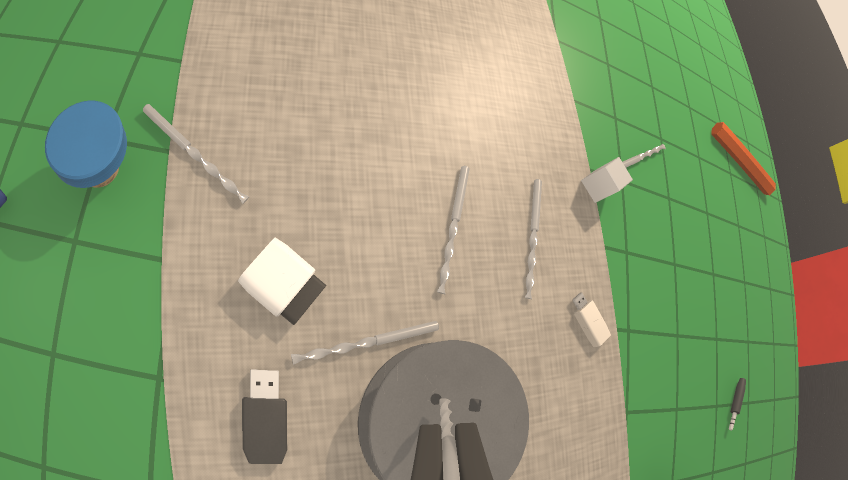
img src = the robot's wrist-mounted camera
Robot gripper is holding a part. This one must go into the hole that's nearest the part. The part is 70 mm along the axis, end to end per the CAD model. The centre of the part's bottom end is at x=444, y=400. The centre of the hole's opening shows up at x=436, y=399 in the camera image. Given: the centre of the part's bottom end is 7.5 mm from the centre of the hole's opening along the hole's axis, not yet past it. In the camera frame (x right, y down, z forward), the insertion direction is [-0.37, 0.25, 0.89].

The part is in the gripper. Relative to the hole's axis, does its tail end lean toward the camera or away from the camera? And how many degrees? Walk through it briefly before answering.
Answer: Leading end at x=444, y=400
50 mm back along its center line: x=449, y=456
If it were straight, that would be at x=509, y=408
The difference has a component of 43.7 px toward the camera
At about 2.76 px/mm, that's 43.7 / 2.76 = 15.8 mm
Its tail end leans asin(15.8 / 50) = 18° that way, so its leading end points away from the camera
Answer: 18° toward
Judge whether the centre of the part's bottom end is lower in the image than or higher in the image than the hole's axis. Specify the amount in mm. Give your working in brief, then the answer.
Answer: Leading end at x=444, y=400, hole at x=436, y=399
Gap along the axis ≈ 7.5 mm
Pushed straight in, it lands at x=437, y=399
Its miss has a component of 0.3 px down in the image
Scale that way ≈ 2.31 px/mm
Offset = 0.3 / 2.31 = 0.1 mm
Answer: 0.1 mm lower
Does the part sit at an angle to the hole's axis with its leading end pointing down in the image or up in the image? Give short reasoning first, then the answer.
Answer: Leading end at x=444, y=400
50 mm back along its center line: x=449, y=456
If it were straight, that would be at x=509, y=408
The difference has a component of 54.8 px down in the image
At about 3.1 px/mm, that's 54.8 / 3.1 = 17.7 mm
Its tail end leans asin(17.7 / 50) = 21° that way, so its leading end points up in the image
Answer: Up
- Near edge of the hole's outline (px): x=430, y=398
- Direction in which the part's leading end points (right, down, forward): [0.01, -0.03, 1.00]
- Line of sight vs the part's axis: 21°
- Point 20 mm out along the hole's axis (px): x=456, y=401
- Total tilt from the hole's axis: 28°
